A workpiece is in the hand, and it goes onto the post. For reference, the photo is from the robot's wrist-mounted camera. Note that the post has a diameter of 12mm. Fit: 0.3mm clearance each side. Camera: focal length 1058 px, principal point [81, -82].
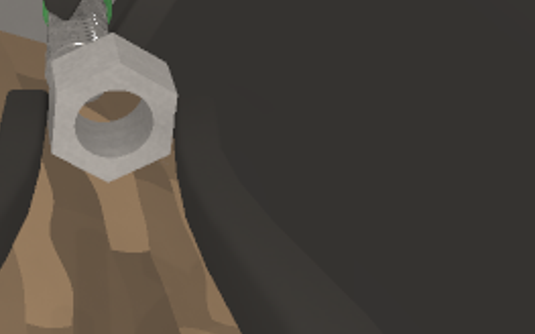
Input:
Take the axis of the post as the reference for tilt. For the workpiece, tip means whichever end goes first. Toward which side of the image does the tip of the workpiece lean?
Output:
Left

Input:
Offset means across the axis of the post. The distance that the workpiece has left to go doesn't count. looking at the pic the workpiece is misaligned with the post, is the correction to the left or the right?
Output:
to the left

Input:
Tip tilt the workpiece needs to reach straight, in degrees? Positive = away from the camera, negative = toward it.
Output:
+8°
